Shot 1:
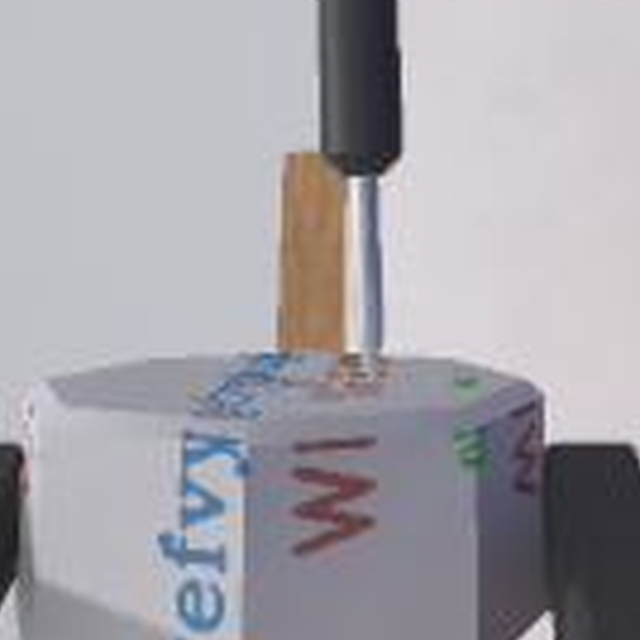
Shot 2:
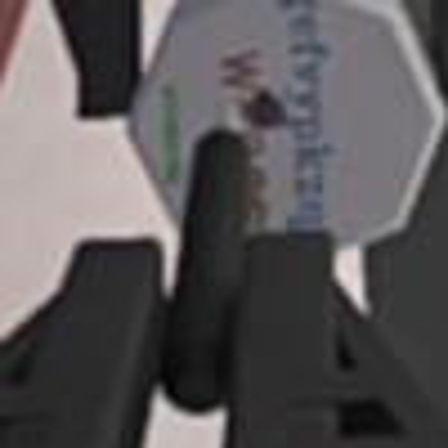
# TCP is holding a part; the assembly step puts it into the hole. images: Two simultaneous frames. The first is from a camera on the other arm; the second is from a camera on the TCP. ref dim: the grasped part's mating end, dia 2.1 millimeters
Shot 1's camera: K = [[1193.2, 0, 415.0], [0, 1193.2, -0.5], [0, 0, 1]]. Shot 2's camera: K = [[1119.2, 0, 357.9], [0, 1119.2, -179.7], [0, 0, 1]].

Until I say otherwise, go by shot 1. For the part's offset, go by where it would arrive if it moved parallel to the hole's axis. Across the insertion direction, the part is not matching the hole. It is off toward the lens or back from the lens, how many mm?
Toward the lens, 2.6 mm.
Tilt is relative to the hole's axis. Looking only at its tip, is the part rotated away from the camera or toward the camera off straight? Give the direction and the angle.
Toward the camera, 2°
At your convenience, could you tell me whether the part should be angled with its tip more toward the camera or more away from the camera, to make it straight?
Away
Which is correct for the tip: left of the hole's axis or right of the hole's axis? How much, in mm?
4.1 mm right
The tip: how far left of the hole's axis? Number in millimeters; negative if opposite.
-4.1
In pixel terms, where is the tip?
(371, 381)
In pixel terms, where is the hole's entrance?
(315, 382)
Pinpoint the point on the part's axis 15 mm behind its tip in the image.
(363, 169)
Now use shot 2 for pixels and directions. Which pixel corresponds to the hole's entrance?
(264, 112)
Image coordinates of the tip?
(227, 96)
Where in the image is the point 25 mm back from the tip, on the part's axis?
(217, 196)
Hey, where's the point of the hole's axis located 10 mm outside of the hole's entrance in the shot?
(259, 146)
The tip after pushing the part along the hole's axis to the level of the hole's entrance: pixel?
(227, 95)
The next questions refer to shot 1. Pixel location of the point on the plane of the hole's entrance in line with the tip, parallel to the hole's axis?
(371, 387)
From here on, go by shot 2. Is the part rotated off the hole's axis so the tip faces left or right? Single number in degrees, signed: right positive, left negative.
-3
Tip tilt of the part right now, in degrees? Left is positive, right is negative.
+3°
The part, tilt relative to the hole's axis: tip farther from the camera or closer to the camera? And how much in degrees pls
1 degree closer
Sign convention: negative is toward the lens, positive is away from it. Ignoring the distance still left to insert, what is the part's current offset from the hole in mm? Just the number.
-1.3
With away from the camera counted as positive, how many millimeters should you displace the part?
1.3 mm
